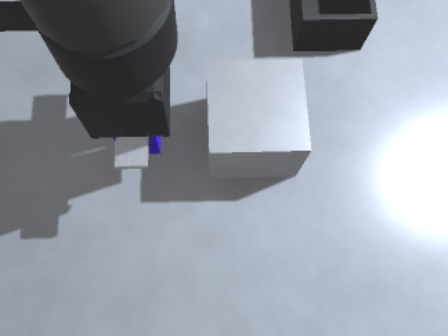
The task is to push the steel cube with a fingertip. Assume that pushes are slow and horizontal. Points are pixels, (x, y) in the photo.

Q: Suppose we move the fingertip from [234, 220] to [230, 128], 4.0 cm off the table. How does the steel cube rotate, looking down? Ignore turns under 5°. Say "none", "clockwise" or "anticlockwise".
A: clockwise
